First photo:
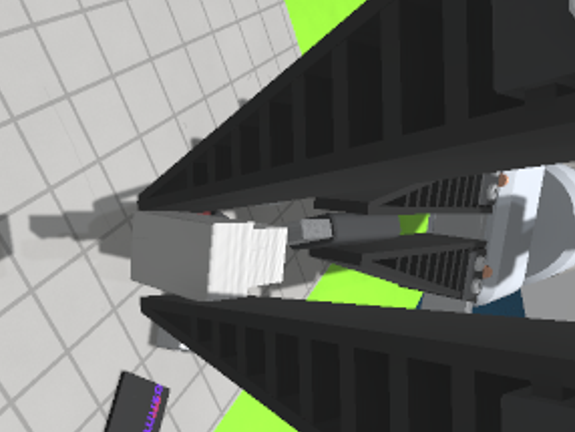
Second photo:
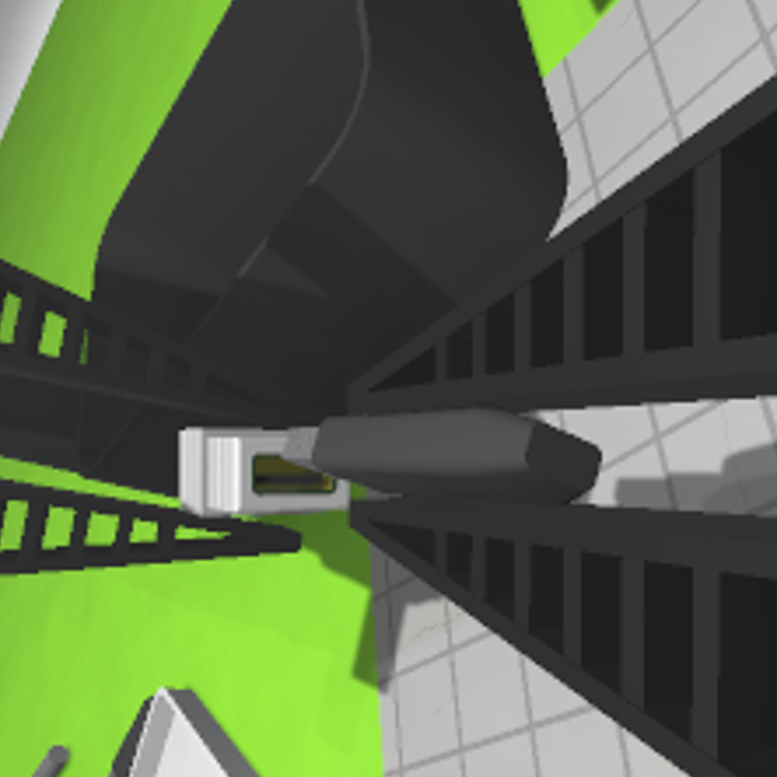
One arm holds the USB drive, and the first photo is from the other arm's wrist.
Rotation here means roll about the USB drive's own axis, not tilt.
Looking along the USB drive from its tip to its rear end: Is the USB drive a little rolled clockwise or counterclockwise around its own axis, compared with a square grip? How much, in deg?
counterclockwise, 18°
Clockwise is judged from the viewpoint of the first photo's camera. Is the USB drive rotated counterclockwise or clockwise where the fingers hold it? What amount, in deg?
counterclockwise, 18°
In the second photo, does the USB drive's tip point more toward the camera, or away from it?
away
